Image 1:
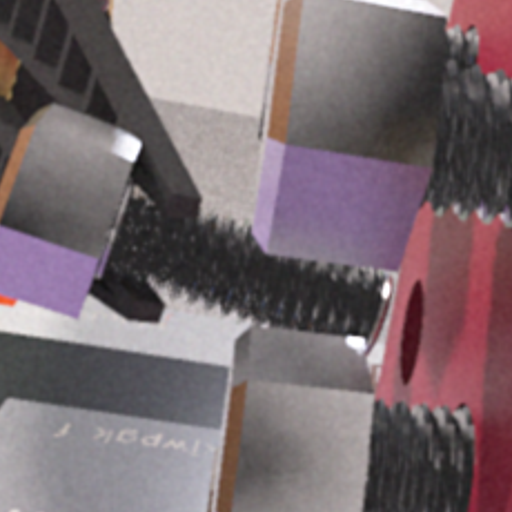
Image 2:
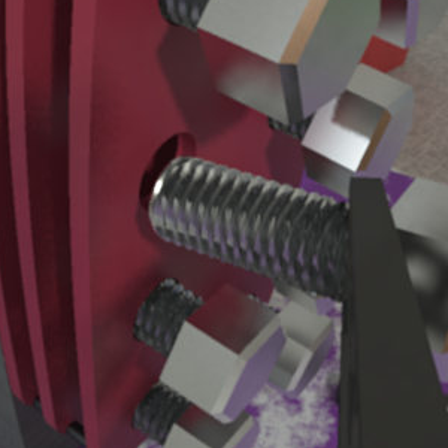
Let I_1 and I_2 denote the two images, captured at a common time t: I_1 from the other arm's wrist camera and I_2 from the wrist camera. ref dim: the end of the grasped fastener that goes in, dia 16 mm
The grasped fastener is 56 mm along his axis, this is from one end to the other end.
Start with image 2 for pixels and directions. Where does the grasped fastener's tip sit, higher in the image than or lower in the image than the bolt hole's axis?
lower
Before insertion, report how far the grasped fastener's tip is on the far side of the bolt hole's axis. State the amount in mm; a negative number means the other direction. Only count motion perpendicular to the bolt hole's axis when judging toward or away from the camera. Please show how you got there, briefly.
Image 2: tip at [175, 197], bolt hole at [168, 172]
Image 1: tip at [374, 317], bolt hole at [411, 332]
Let g be the gap along the axis, d the offset away from image 2's camera, and s the offset downward in image 2
s ≈ 3.3 mm
In image 2 it looks 3.2 mm out along the axis: 0.88 g + 0.48 d - 0.01 s = 3.2
In image 1 it looks -1.6 mm across the axis (down is positive): 0.91 d + 0.41 s = -1.6
Solving: g = 5.4 mm, d = -3.2 mm
=> -3.2
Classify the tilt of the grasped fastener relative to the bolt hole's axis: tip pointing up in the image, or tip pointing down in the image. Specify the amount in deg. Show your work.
Tip at [175, 197]
30 mm back along its center line: [324, 246]
If it were straight, that would be at [316, 279]
The difference has a component of 32.7 px up in the image
At about 6.19 px/mm, that's 32.7 / 6.19 = 5.3 mm
Its tail end leans asin(5.3 / 30) = 10° that way, so its tip points down in the image
=> 10° down
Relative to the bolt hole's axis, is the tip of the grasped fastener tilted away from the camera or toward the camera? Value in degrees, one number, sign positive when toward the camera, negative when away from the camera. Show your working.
If it were straight, the grasped fastener would be seen about 63° from end-on
It's seen about 55° from end-on
Its tail end leans 63 - 55 = 8° toward the camera, so its tip points away from the camera
=> -8
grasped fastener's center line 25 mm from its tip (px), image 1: [222, 264]
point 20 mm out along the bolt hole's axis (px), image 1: [282, 315]
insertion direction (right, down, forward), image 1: [0.97, 0.13, 0.21]
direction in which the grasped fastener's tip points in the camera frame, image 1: [0.90, 0.32, 0.30]
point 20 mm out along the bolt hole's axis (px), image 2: [255, 222]
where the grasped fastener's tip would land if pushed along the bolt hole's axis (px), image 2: [152, 183]
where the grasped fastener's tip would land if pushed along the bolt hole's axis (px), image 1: [407, 322]
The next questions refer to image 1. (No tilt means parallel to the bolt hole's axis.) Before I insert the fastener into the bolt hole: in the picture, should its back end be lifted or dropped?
Dropped
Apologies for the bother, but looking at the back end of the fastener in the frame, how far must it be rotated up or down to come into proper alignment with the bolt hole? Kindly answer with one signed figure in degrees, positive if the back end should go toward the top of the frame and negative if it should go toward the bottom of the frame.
-11°
